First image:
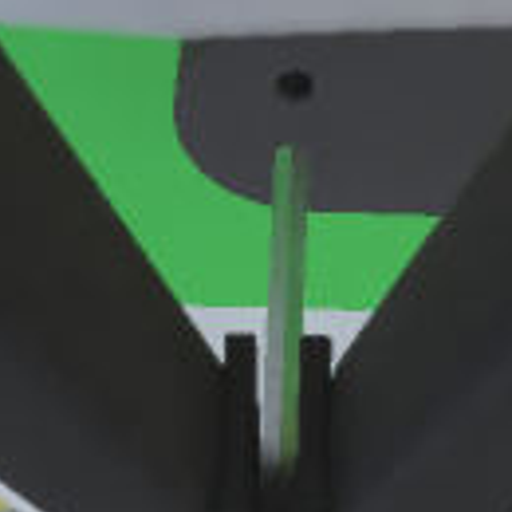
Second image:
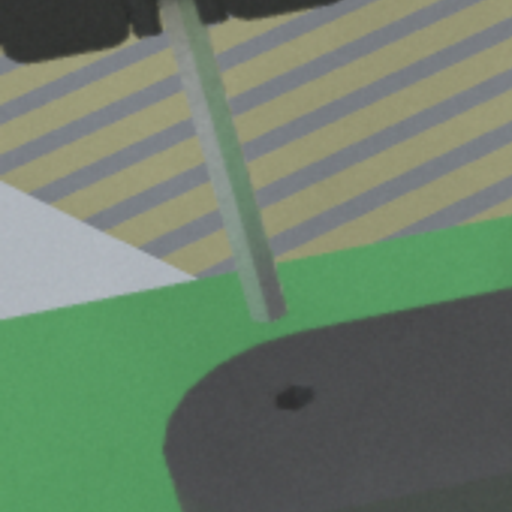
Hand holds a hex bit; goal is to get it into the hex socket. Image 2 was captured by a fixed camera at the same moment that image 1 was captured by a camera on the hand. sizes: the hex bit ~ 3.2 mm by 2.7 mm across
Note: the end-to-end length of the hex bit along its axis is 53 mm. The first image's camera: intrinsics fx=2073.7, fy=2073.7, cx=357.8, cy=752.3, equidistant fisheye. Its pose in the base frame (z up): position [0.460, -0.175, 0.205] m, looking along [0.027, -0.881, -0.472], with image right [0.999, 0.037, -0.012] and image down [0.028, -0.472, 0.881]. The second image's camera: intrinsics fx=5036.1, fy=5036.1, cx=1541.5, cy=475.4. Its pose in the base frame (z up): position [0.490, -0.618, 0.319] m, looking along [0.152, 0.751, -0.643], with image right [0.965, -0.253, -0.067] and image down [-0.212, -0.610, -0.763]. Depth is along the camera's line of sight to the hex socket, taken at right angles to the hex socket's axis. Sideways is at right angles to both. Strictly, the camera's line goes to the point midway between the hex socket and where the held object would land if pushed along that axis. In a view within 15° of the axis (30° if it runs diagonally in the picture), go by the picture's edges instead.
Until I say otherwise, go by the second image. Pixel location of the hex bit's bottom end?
(269, 312)
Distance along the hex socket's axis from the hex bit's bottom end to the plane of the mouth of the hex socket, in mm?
8.1 mm
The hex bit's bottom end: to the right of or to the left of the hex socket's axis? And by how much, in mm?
0.0 mm
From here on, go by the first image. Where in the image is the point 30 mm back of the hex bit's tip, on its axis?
(279, 452)
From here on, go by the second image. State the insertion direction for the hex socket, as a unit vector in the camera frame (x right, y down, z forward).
[0.07, 0.76, 0.64]
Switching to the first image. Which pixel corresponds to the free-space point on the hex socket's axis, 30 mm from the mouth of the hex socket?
(283, 364)
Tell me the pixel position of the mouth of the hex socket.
(295, 87)
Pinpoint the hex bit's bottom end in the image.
(292, 155)
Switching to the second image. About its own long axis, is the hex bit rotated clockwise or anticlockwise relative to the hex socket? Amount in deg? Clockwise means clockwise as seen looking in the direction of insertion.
Unclear from this view: somewhere between 16° clockwise and 14° anticlockwise. I'd look again from closer, or from another side.
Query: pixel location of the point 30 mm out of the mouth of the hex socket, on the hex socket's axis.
(202, 80)
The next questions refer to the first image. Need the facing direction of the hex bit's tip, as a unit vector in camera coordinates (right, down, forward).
[0.01, -0.88, 0.47]
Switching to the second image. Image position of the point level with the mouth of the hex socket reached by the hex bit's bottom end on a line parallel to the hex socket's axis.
(293, 394)
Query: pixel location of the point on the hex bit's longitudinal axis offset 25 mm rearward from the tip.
(192, 46)
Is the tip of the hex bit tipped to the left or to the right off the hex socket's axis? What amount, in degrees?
0°
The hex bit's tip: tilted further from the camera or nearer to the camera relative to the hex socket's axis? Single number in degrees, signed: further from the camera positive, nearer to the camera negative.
0
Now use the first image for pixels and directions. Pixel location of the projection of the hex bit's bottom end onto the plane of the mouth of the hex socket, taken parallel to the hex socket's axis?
(295, 87)
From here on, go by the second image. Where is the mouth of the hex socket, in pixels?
(294, 394)
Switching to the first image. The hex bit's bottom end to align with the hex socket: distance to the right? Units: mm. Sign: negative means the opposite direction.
0.0
